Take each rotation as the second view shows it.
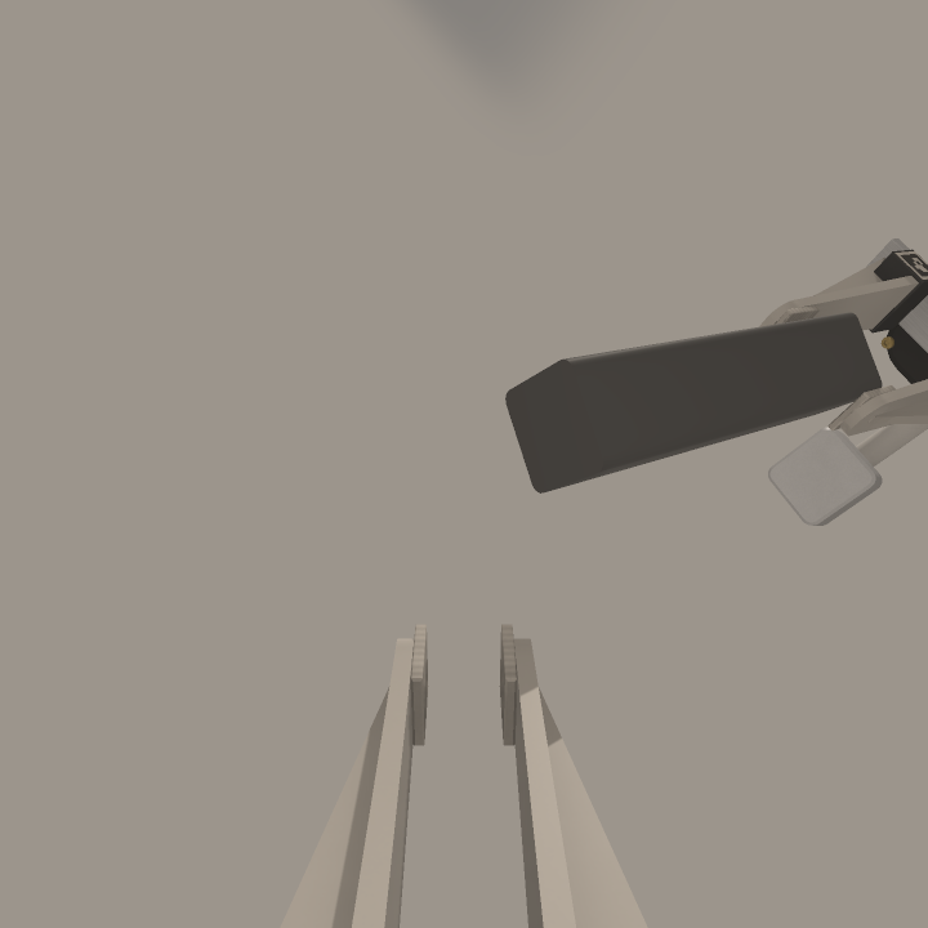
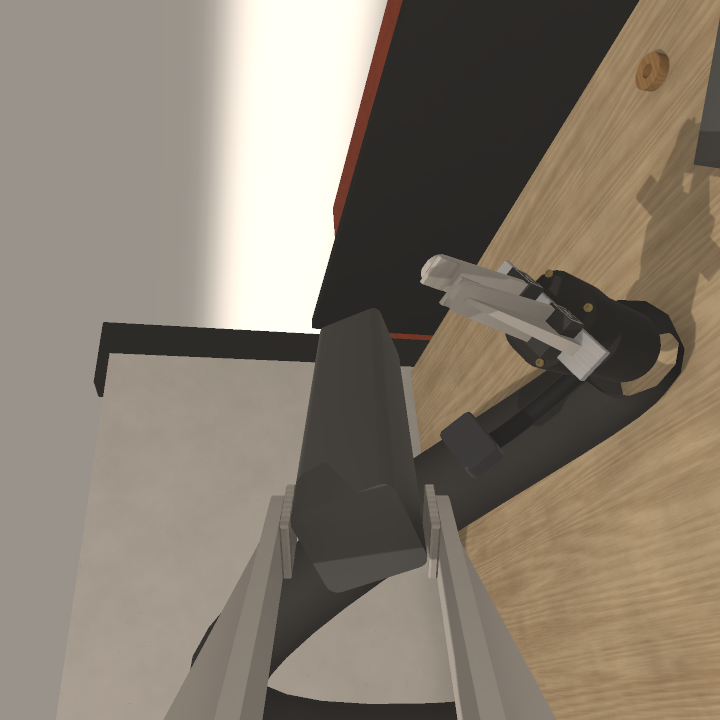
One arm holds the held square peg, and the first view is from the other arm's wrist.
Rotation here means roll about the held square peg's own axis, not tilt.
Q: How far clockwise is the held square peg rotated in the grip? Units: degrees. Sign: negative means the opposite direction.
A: -23
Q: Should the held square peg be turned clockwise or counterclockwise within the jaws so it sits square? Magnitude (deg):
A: clockwise, 23°
